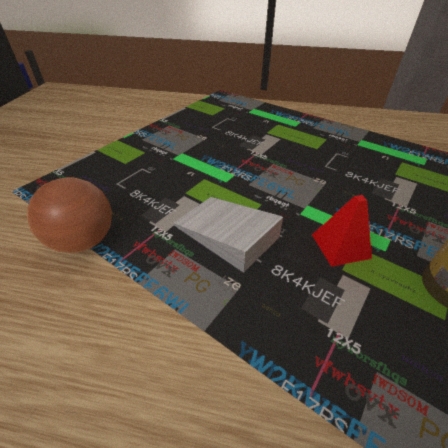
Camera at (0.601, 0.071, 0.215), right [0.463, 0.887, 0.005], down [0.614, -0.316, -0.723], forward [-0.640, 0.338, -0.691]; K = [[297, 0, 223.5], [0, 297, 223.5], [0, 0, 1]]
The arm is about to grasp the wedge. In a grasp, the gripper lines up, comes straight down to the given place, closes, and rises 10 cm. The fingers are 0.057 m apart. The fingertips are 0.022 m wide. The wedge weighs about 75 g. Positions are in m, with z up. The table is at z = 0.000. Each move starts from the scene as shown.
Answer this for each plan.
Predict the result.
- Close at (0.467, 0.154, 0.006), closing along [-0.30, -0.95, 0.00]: It slips out as the fingers close.
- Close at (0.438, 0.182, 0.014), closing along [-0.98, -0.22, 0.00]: A finger hits the wedge on the way in.
